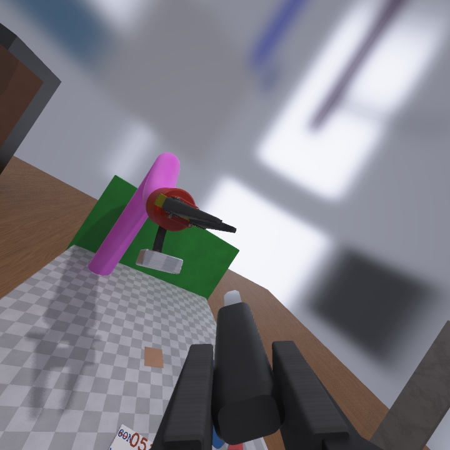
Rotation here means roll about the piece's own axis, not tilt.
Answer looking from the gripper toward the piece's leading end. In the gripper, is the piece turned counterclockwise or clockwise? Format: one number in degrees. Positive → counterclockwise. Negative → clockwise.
13

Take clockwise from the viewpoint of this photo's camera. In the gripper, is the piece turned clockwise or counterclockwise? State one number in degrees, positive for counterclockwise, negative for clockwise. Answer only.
13

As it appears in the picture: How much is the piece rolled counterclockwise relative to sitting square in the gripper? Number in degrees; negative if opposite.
13

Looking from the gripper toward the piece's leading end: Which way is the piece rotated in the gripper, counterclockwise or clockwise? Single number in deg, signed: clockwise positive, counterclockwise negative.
-13
